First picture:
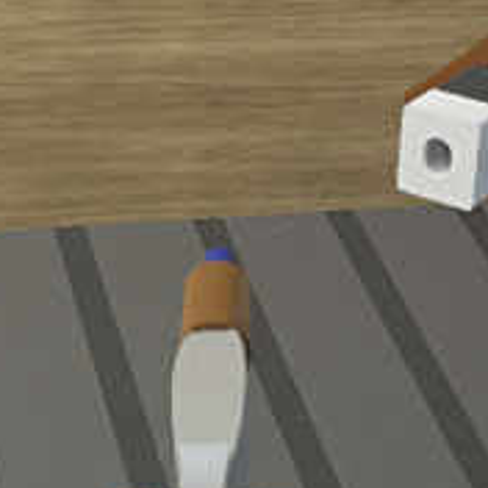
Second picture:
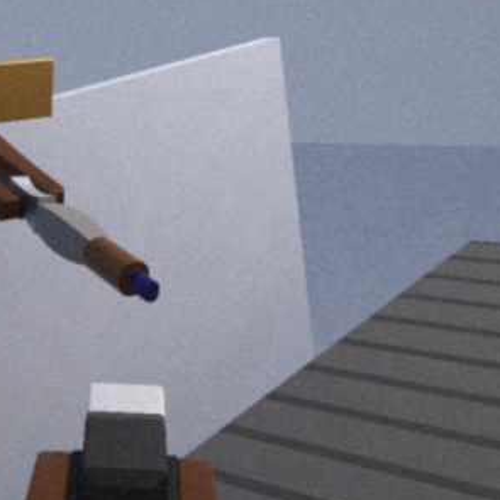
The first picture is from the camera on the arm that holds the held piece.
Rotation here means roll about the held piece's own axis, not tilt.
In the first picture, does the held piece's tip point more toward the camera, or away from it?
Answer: Away
